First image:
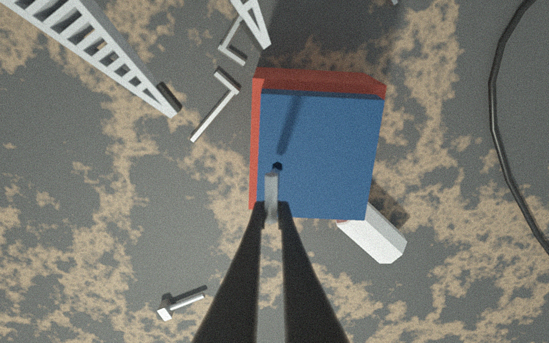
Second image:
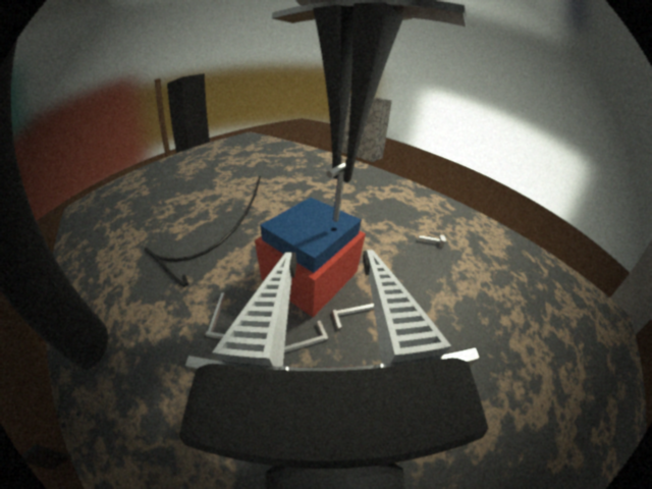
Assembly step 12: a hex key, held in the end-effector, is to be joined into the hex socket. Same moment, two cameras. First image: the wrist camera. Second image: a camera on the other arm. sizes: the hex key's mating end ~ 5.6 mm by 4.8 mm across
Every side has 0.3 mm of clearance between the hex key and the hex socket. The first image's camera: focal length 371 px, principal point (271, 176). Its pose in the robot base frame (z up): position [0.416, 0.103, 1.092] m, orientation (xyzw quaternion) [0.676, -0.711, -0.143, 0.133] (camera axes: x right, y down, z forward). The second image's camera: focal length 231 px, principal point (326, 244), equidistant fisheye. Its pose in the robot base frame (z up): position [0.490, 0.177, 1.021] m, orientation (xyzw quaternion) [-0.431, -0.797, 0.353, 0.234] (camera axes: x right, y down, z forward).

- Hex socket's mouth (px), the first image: (277, 166)
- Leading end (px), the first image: (275, 172)
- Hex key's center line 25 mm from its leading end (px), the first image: (273, 191)
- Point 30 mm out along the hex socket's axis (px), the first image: (278, 189)
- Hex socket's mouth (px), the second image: (333, 229)
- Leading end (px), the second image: (335, 220)
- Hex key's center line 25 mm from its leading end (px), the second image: (338, 195)
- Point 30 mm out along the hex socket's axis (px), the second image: (336, 199)
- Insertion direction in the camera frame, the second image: [-0.07, 0.76, 0.64]
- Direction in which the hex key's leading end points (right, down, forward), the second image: [-0.08, 0.73, 0.68]
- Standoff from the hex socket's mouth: 10 mm
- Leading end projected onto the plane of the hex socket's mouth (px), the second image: (334, 230)
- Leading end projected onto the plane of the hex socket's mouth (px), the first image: (275, 165)
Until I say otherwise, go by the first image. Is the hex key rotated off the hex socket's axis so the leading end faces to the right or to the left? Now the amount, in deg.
2° right
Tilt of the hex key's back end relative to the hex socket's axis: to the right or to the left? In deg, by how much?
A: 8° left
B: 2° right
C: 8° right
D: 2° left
D
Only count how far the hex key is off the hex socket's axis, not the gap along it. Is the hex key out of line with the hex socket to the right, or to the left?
left
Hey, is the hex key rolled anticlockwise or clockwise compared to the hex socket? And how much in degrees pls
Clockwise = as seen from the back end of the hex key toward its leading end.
3° anticlockwise
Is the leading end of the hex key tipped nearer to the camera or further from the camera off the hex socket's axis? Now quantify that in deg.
2° further
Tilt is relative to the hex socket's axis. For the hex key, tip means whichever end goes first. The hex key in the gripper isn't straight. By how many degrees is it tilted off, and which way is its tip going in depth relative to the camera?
2°, tip away from the camera
